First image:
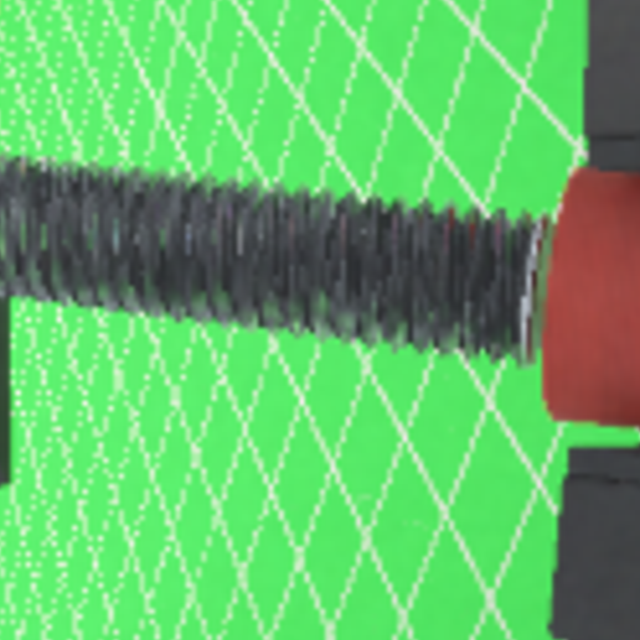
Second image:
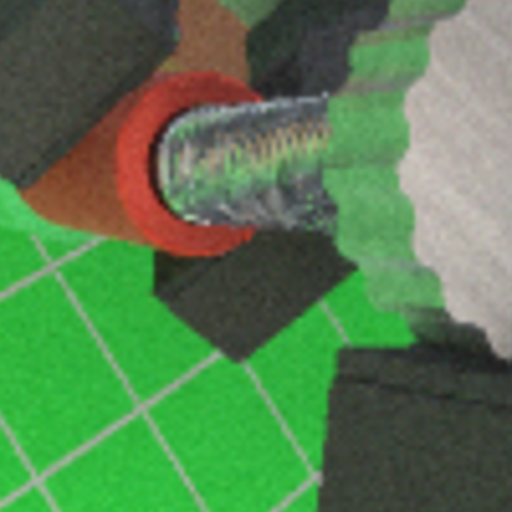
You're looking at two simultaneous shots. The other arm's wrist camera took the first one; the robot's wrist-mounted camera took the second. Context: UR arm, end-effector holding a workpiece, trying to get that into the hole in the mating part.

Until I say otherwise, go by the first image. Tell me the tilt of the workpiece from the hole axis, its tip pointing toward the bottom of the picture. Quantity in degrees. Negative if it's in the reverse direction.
1.0

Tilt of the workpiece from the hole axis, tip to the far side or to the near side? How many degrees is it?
Far side, 2.3 degrees

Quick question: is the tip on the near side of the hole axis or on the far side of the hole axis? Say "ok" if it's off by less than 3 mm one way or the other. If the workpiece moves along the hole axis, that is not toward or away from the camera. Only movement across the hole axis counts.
ok
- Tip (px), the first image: (543, 291)
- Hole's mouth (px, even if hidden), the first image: (563, 292)
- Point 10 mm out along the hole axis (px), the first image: (407, 276)
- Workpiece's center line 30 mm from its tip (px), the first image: (91, 235)
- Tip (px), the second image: (208, 165)
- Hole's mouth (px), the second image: (203, 164)
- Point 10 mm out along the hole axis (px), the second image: (250, 168)
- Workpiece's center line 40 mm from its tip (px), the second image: (445, 161)
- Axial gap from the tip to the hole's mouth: 1 mm
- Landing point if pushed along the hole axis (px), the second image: (203, 165)
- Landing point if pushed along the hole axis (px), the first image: (563, 293)
